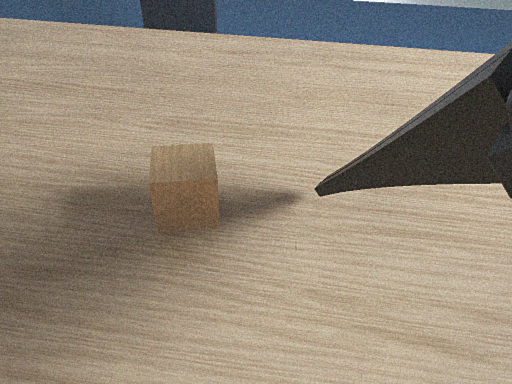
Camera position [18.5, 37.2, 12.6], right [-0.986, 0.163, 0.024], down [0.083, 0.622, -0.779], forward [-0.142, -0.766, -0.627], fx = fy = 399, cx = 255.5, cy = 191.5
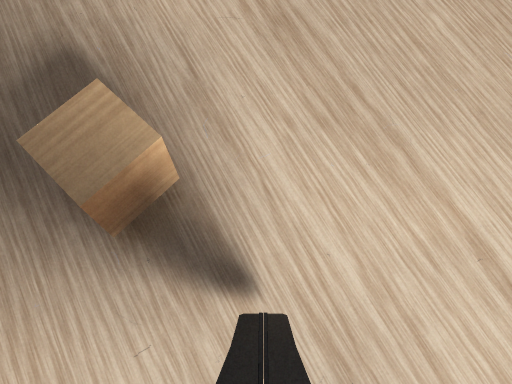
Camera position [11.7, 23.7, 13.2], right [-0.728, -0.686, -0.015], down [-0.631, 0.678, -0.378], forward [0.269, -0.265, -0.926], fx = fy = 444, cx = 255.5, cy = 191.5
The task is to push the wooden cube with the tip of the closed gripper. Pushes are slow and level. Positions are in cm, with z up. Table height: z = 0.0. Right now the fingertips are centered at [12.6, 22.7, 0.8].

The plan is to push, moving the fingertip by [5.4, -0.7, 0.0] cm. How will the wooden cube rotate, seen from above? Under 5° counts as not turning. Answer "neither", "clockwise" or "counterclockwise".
counterclockwise

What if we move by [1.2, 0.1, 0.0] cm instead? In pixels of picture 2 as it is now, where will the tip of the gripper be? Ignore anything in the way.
[228, 290]

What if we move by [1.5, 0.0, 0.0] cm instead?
[225, 282]

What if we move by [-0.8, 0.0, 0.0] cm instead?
[284, 340]
